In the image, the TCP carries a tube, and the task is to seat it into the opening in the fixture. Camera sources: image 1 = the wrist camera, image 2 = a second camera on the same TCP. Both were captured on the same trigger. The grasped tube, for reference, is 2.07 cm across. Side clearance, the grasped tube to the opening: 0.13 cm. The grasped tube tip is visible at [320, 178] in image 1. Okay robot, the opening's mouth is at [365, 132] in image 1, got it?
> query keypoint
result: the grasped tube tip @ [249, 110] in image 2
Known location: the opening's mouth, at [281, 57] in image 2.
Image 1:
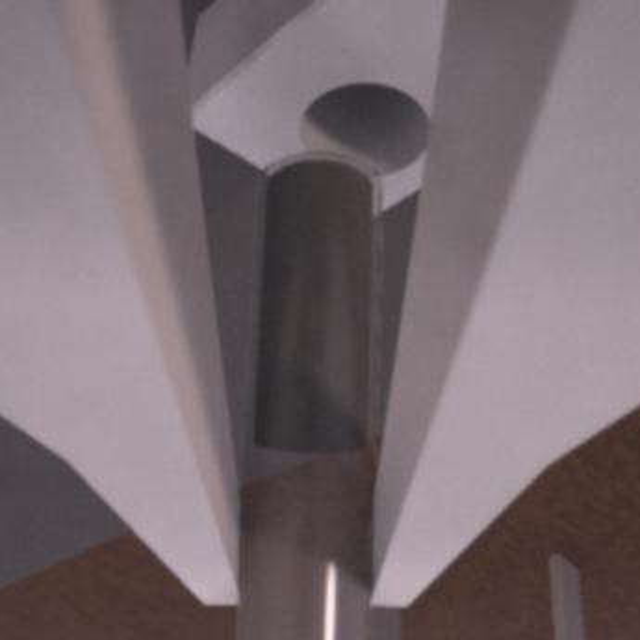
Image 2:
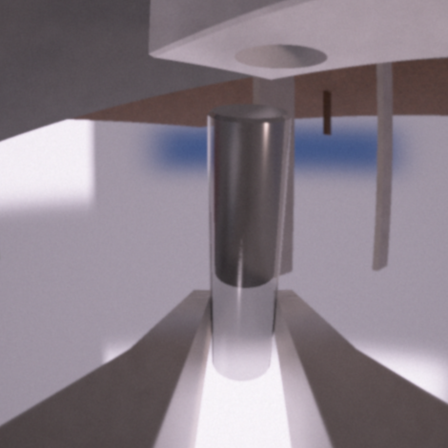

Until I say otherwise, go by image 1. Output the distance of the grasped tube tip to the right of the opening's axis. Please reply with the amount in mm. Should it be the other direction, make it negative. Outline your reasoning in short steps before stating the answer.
Leading end at [320, 178], opening at [365, 132]
Gap along the axis ≈ 14.1 mm
Pushed straight in, it lands at [320, 130]
Its miss has a component of 44.4 px to the left
Scale that way ≈ 5.67 px/mm
Offset = 44.4 / 5.67 = 7.8 mm
=> -7.8
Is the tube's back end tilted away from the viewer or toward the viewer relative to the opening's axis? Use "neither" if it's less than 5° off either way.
away
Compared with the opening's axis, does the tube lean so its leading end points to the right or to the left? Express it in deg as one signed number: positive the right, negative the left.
+3
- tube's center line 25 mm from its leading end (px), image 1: [315, 310]
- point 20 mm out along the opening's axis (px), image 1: [368, 203]
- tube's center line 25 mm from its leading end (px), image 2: [246, 201]
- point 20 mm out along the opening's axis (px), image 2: [281, 134]
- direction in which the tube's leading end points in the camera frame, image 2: [0.03, -0.85, -0.53]
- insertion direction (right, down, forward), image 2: [0.00, -0.97, -0.22]
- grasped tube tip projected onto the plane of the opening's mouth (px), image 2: [249, 56]
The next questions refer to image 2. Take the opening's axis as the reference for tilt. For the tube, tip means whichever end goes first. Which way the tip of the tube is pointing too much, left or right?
It points too much to the right.
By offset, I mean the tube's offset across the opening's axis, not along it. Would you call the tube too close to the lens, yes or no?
Yes
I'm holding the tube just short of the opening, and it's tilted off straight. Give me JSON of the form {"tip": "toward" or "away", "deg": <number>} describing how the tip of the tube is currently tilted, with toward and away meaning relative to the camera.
{"tip": "toward", "deg": 19}
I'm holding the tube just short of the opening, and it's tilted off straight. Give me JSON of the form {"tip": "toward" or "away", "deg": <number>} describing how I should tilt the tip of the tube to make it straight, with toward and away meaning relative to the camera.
{"tip": "away", "deg": 19}
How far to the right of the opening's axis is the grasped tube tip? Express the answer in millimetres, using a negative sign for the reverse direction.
-7.8
